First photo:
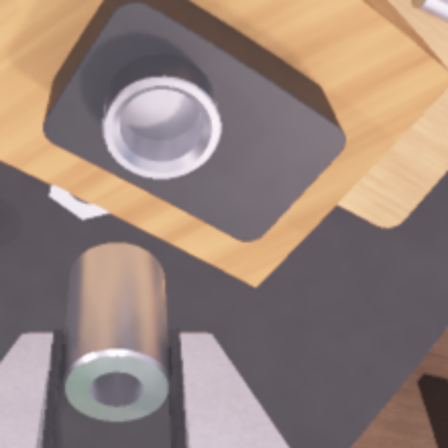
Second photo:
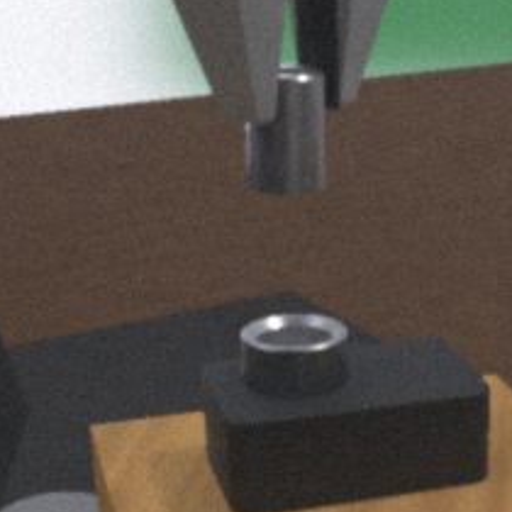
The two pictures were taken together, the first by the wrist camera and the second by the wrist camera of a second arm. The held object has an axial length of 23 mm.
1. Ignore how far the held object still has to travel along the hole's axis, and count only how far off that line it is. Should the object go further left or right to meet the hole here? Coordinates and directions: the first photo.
right
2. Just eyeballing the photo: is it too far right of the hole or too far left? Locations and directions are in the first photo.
It's too far left.
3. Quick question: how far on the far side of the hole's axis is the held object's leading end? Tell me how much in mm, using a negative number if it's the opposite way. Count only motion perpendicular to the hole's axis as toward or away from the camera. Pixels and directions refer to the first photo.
7.8
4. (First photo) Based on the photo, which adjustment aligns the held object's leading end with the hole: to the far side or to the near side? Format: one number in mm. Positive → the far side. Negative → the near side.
-7.8
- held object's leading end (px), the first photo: [116, 280]
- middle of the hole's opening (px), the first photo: [161, 130]
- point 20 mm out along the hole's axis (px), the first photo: [165, 185]
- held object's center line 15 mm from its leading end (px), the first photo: [116, 346]
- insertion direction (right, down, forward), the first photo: [0.00, -0.73, 0.68]
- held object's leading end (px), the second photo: [287, 185]
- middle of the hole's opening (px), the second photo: [294, 330]
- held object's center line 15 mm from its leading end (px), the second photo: [285, 112]
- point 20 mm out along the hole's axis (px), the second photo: [291, 244]
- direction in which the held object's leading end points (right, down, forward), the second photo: [-0.04, 0.93, 0.36]
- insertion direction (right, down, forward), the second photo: [-0.03, 0.93, 0.37]
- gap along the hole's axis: 36.1 mm
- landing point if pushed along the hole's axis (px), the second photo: [293, 349]
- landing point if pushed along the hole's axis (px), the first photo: [120, 164]
